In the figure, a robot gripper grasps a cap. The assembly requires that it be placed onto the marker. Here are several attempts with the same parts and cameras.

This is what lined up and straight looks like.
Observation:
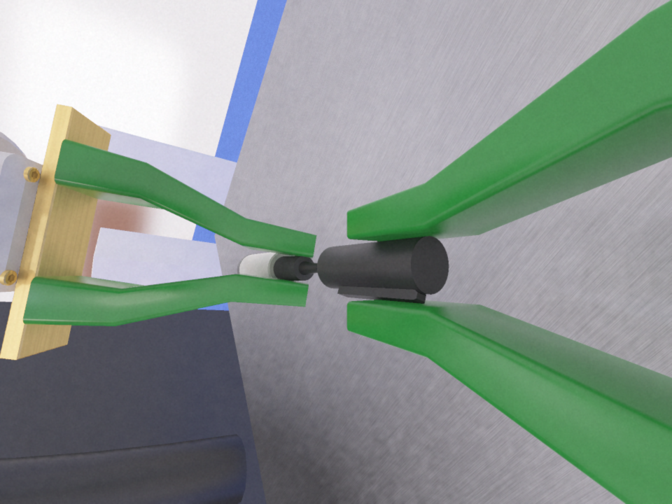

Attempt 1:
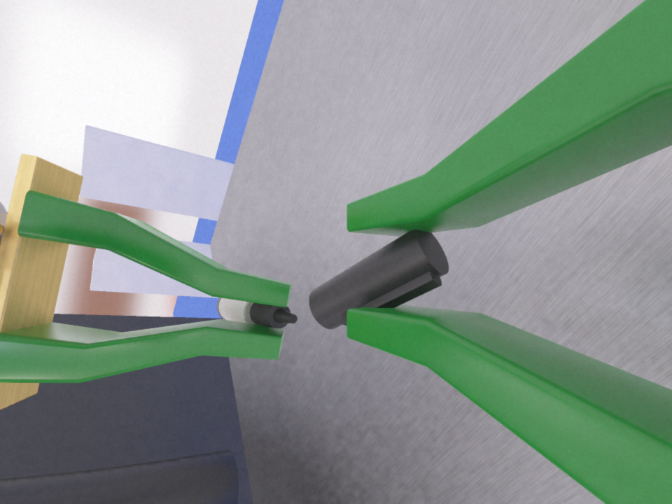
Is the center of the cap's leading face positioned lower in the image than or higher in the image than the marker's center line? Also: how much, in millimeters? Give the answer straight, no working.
5 mm higher

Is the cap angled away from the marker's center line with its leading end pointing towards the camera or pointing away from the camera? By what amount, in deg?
9° towards
